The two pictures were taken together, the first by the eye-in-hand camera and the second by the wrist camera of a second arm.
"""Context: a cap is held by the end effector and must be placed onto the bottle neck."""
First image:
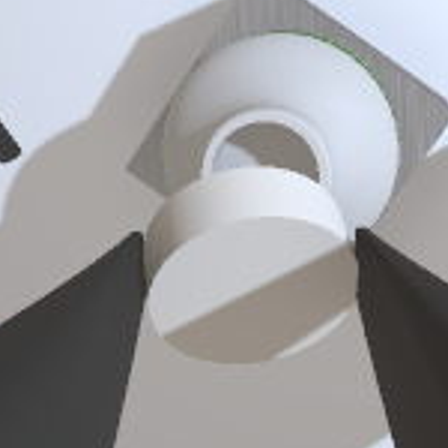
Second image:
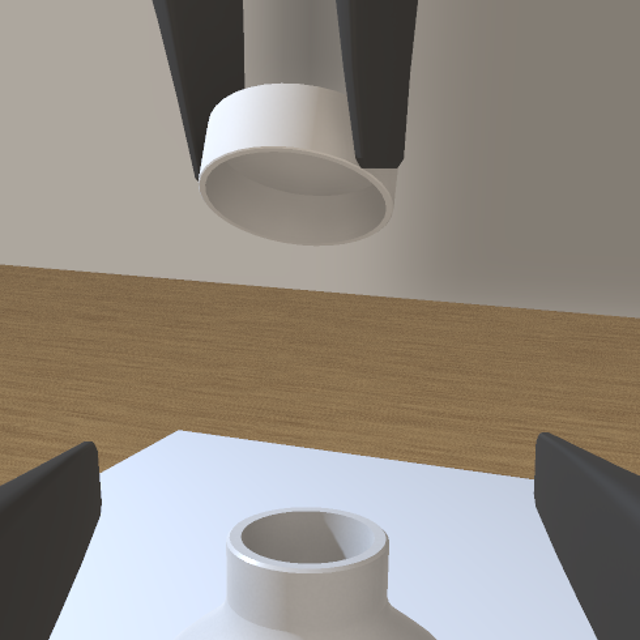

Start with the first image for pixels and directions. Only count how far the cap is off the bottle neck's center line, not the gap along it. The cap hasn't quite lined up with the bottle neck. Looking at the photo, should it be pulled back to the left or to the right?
It should be pulled back to the left.

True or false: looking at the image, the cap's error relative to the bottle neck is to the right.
True

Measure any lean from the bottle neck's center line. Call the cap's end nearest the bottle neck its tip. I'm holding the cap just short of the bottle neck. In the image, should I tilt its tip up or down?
Down

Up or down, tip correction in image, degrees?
Down 29°

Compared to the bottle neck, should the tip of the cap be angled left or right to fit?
Right.

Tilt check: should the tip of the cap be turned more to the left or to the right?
right

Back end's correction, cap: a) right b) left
b
